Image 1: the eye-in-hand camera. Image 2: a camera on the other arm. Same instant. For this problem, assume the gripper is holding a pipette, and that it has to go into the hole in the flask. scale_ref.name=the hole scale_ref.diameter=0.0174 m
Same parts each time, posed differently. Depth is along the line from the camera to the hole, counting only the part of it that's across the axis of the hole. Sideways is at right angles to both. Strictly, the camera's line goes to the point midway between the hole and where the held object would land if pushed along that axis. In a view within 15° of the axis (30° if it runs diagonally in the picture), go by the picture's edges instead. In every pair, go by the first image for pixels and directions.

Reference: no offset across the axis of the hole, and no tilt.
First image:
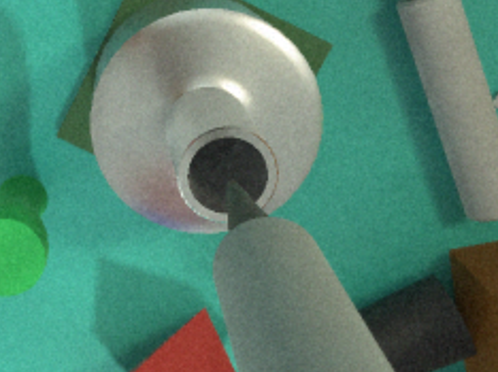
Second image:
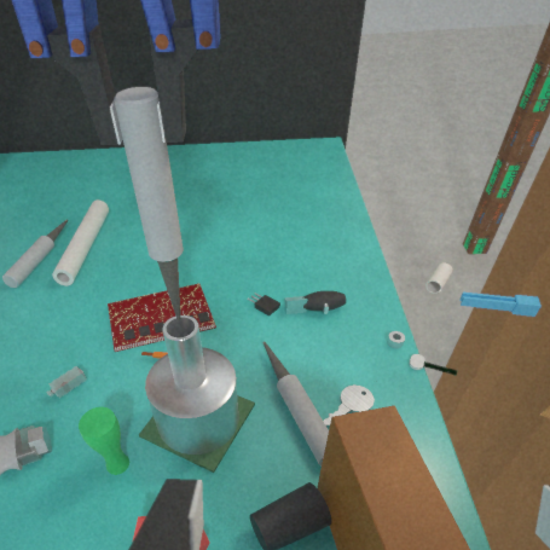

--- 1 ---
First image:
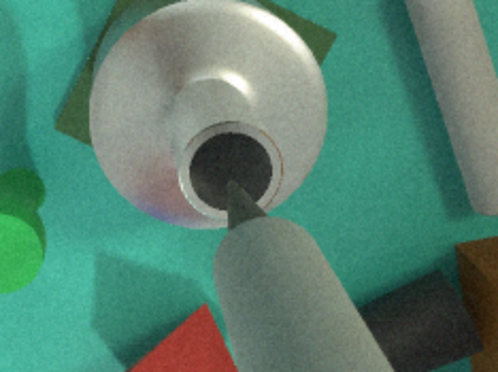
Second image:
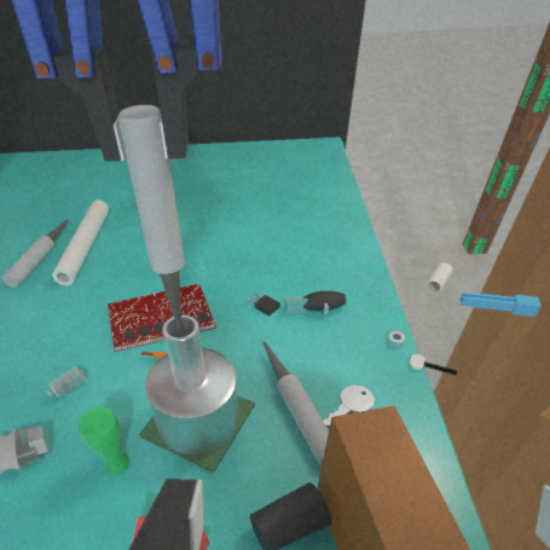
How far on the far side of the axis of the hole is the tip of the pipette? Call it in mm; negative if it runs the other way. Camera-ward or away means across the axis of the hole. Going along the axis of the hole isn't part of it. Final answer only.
+2.5
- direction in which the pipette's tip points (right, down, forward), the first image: [0.06, -0.24, 0.97]
